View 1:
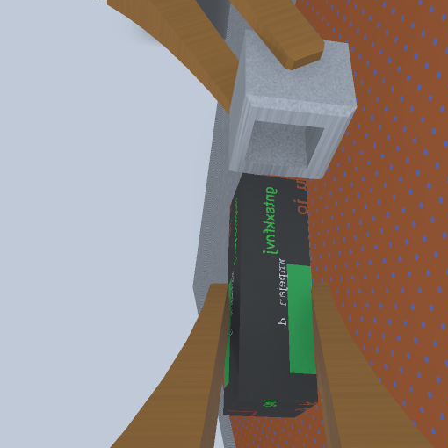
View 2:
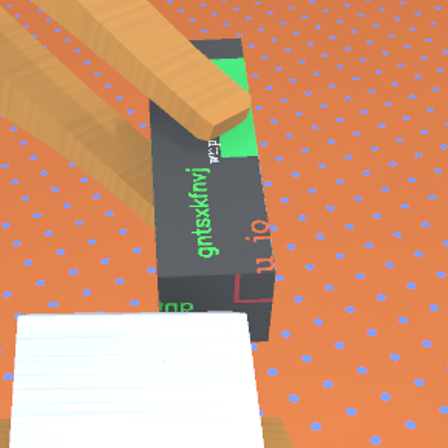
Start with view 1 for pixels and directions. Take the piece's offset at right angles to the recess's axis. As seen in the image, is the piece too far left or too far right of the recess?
Too far left
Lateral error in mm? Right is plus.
-6 mm
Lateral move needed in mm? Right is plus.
6 mm
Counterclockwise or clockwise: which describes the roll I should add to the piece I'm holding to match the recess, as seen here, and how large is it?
Counterclockwise, 3°.
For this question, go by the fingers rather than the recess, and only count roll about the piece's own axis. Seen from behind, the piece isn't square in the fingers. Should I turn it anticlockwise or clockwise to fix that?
anticlockwise
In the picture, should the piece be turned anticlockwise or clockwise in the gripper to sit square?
anticlockwise
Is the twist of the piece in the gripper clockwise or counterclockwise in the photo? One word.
clockwise
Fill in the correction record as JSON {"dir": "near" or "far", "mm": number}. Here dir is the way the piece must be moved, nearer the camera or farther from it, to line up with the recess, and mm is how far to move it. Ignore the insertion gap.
{"dir": "near", "mm": 15}
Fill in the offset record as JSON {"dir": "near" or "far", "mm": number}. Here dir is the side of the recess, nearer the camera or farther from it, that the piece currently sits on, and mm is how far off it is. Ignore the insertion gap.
{"dir": "far", "mm": 15}
